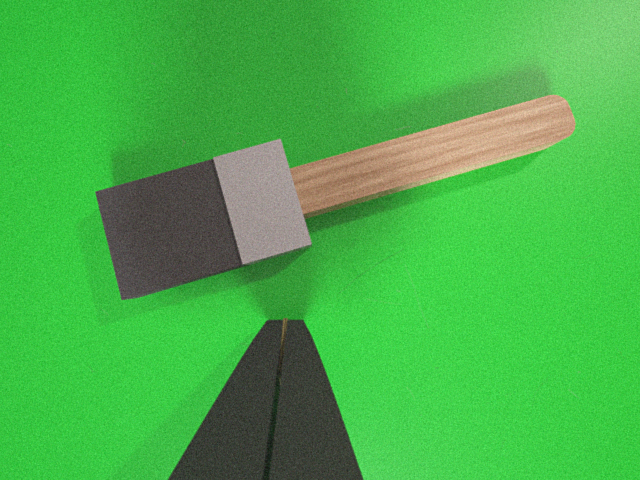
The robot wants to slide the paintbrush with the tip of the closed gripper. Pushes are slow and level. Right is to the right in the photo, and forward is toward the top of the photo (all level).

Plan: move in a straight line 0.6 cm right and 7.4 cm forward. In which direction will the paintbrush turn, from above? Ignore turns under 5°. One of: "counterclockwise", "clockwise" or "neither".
clockwise

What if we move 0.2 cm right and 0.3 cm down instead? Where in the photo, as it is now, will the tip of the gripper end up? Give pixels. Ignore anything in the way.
[292, 323]

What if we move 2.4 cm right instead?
[348, 325]
